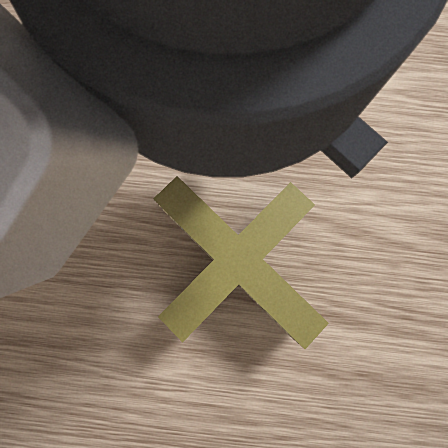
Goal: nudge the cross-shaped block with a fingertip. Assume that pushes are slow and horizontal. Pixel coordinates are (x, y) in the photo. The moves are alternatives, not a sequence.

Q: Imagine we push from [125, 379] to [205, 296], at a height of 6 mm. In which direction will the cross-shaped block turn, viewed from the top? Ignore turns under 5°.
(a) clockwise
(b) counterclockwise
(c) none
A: c

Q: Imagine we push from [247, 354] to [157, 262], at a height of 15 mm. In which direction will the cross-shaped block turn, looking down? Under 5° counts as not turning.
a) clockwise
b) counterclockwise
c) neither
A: a

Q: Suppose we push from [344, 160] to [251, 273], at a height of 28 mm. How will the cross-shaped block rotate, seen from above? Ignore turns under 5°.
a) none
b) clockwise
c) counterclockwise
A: b

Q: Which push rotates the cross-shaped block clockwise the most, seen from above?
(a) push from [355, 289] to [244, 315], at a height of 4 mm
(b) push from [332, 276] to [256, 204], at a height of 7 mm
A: (a)

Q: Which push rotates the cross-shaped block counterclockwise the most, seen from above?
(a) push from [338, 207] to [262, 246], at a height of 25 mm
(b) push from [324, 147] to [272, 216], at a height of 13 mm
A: (a)

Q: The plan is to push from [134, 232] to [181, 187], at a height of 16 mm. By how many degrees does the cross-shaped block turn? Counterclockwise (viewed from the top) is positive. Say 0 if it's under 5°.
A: -23
